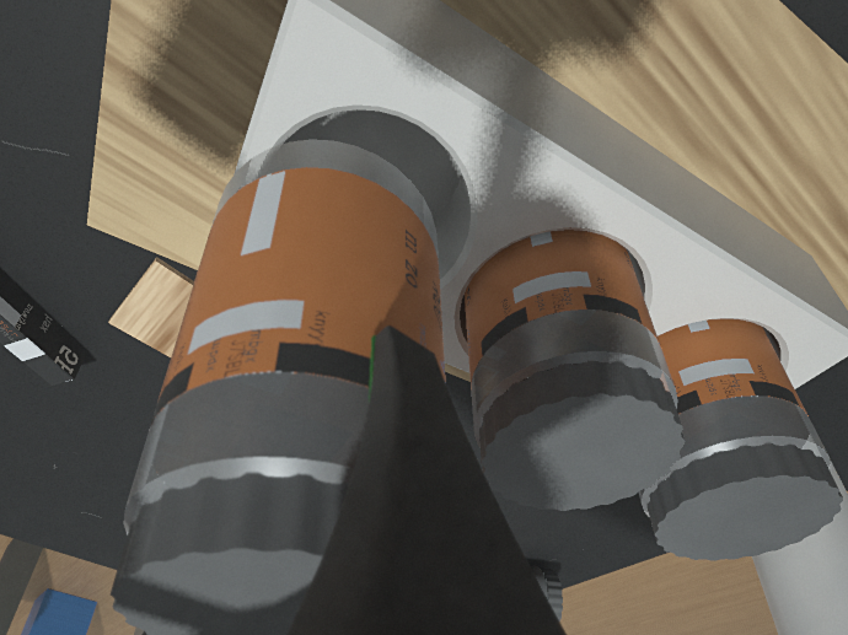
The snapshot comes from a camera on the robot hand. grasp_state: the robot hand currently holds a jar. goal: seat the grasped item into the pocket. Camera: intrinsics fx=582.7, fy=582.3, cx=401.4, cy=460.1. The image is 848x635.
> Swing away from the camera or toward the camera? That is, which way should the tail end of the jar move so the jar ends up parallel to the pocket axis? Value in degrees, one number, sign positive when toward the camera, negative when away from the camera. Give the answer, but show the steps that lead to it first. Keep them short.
Leading end at [328, 246]
50 mm back along its center line: [313, 380]
If it were straight, that would be at [308, 375]
The difference has a component of 3.9 px away from the camera
At about 3.01 px/mm, that's 3.9 / 3.01 = 1.3 mm
Its tail end leans asin(1.3 / 50) = 1° that way, so its leading end points toward the camera
=> 1
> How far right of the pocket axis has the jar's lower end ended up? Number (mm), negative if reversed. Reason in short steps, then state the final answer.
Leading end at [328, 246], pocket at [366, 224]
Gap along the axis ≈ 22.8 mm
Pushed straight in, it lands at [335, 201]
Its miss has a component of 33.2 px left
Scale that way ≈ 3.29 px/mm
Offset = 33.2 / 3.29 = 10.1 mm
=> -10.1
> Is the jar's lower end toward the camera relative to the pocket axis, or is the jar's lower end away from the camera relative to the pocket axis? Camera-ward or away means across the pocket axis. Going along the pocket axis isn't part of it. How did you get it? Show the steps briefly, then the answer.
Leading end at [328, 246], pocket at [366, 224]
Gap along the axis ≈ 22.8 mm
Pushed straight in, it lands at [335, 201]
Its miss has a component of 17.5 px toward the camera
Scale that way ≈ 3.0 px/mm
Offset = 17.5 / 3.0 = 5.8 mm
=> toward
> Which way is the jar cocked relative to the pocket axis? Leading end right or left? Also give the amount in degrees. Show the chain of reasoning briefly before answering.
Leading end at [328, 246]
50 mm back along its center line: [313, 380]
If it were straight, that would be at [308, 375]
The difference has a component of 5.2 px right
At about 4.42 px/mm, that's 5.2 / 4.42 = 1.2 mm
Its tail end leans asin(1.2 / 50) = 1° that way, so its leading end points left
=> left, 1°
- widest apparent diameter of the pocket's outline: 212 px
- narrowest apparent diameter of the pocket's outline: 191 px
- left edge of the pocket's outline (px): [260, 205]
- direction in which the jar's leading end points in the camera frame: [0.00, -0.83, 0.56]
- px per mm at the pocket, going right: 3.2
